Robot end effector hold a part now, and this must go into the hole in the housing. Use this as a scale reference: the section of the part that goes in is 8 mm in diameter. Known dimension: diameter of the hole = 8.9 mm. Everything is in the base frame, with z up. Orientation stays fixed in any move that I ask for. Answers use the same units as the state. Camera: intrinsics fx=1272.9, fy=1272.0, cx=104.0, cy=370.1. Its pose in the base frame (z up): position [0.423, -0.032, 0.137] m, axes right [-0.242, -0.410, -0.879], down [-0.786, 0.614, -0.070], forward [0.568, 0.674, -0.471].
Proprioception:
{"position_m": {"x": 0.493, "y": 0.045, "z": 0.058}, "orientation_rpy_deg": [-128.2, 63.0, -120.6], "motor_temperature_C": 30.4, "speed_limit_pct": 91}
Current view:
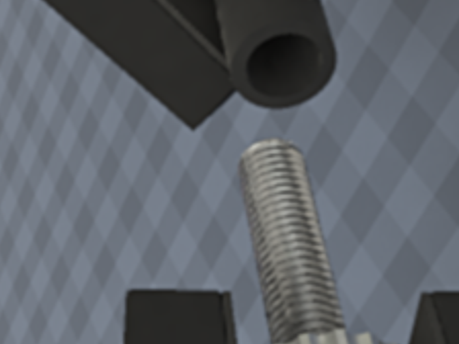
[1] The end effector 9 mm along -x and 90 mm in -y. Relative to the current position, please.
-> {"x": -0.009, "y": -0.090, "z": 0.000}
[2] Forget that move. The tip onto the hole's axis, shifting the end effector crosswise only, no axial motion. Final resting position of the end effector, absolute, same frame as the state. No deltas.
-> {"x": 0.493, "y": 0.037, "z": 0.060}
